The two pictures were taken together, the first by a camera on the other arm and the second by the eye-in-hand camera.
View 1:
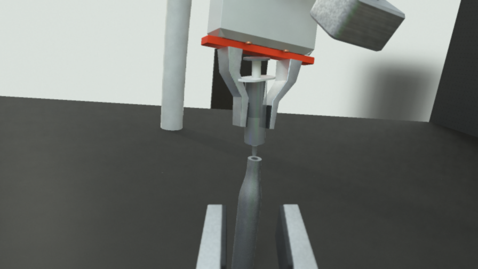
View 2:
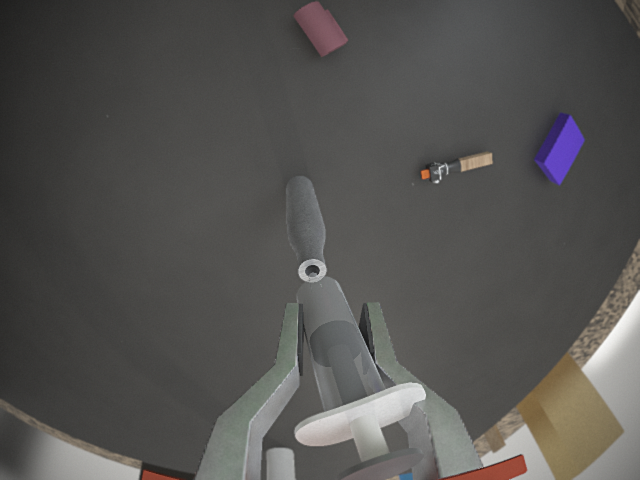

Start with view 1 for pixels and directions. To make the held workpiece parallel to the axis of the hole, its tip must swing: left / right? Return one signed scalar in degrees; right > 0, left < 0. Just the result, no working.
-4.8
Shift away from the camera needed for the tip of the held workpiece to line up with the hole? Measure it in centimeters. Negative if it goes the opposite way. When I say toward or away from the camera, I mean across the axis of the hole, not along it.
-0.11
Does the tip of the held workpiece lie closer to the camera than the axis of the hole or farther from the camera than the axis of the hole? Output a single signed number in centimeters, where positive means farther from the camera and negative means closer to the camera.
0.11
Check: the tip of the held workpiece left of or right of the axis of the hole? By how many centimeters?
0.06 cm left
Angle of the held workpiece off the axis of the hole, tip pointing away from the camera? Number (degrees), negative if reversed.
2.9
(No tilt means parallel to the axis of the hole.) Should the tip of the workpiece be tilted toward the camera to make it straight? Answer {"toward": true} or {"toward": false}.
{"toward": true}
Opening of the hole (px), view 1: [254, 158]
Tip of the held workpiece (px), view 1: [254, 155]
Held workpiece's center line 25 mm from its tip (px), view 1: [255, 127]
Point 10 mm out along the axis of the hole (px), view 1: [256, 147]
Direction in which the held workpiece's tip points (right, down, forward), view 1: [-0.01, 0.95, 0.31]
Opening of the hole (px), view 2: [312, 271]
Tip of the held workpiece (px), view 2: [312, 276]
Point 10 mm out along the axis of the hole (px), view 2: [314, 285]
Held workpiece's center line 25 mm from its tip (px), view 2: [326, 317]
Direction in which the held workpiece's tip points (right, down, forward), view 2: [-0.21, -0.46, 0.86]
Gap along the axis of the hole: 0.20 cm
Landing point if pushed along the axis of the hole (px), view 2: [312, 273]
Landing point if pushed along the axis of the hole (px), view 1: [254, 158]
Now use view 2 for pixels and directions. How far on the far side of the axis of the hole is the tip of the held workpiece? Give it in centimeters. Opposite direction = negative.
0.12
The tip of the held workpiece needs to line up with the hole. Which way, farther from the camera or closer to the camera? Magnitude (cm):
0.12 cm closer
